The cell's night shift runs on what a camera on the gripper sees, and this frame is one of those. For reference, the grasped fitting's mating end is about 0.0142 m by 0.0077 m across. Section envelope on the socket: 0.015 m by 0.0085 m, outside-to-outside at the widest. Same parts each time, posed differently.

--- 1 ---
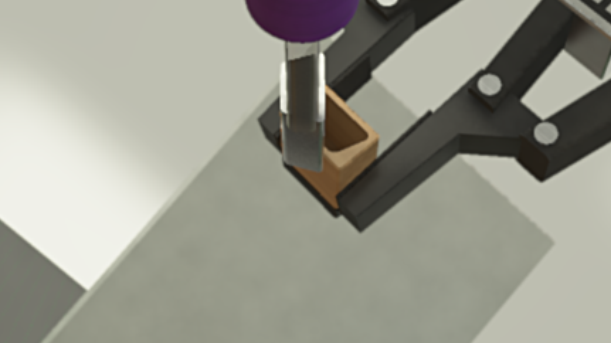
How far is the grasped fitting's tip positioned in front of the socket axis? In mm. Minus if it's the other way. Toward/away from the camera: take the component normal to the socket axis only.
4.4
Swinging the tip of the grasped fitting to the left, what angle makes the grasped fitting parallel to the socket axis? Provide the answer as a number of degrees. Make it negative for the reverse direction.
0.1
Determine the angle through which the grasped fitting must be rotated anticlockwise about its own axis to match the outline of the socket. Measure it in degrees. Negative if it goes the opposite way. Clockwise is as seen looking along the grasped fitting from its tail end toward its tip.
41.6
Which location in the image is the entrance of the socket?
[329, 123]
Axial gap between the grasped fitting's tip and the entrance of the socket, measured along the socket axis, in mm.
0.8 mm

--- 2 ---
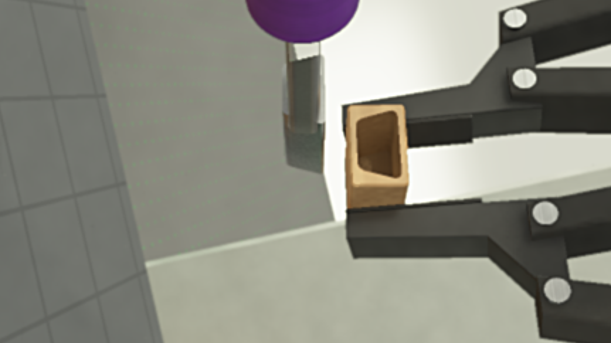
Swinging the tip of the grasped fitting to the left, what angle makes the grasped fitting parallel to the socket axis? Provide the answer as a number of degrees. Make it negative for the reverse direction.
0.2
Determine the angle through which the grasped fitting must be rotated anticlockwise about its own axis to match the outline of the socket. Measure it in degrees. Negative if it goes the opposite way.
0.6
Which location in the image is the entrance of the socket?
[378, 143]
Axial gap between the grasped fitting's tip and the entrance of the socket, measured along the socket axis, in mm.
0.2 mm

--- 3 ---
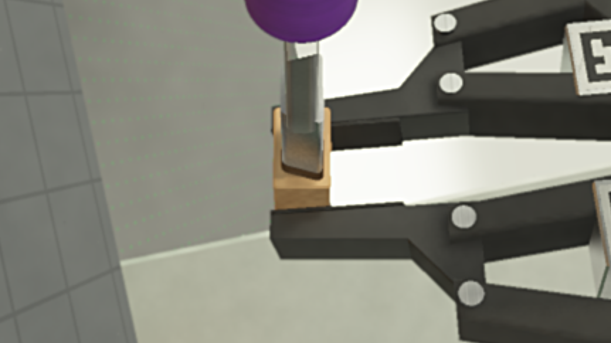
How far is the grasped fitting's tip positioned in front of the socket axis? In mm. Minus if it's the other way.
0.0
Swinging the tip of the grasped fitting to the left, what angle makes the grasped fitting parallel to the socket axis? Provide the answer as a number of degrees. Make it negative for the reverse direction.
0.0
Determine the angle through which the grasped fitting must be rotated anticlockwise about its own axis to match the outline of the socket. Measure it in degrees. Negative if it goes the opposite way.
0.0
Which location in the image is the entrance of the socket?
[302, 146]
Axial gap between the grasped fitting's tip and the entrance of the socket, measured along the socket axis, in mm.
2.0 mm

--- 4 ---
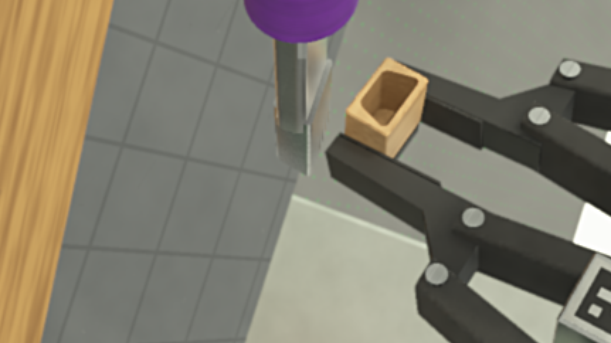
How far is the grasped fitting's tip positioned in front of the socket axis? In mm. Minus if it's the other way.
23.9
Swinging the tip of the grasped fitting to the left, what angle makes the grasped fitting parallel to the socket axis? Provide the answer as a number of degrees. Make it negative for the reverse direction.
-0.4
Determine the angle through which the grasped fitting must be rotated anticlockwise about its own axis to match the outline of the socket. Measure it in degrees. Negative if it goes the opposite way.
-18.1
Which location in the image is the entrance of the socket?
[387, 94]
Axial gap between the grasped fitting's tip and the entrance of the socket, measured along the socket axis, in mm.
20.0 mm

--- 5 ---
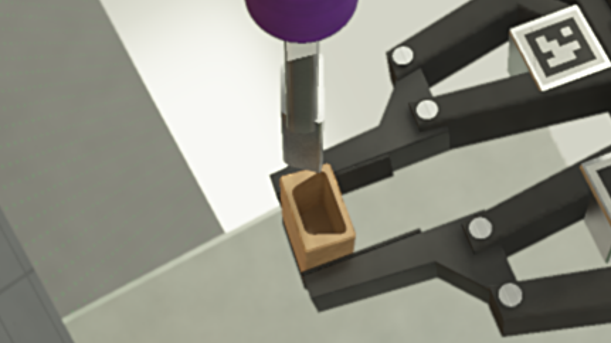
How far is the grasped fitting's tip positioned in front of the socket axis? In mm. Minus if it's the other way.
-5.4
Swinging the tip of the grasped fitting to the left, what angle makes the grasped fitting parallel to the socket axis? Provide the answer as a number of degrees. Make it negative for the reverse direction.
0.0
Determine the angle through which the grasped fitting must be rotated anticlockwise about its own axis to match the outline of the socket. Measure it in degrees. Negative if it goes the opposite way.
17.8
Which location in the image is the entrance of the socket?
[317, 206]
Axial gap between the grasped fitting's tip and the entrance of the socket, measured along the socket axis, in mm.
18.5 mm

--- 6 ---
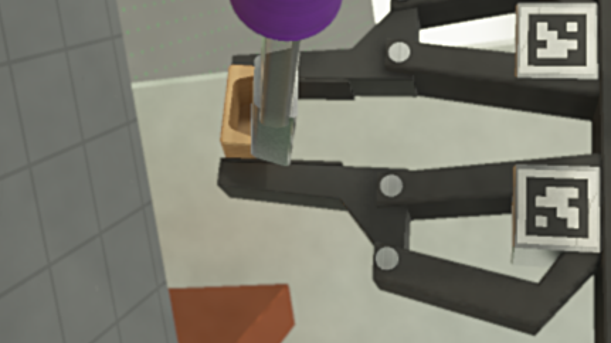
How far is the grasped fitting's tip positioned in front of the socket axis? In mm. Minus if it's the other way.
11.0
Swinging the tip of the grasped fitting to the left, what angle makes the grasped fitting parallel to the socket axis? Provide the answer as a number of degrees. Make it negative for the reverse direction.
-7.2
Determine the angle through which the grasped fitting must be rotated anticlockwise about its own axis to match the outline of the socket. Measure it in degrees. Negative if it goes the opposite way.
-5.4
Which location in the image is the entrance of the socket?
[250, 105]
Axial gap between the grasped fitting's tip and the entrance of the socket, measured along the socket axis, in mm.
12.1 mm
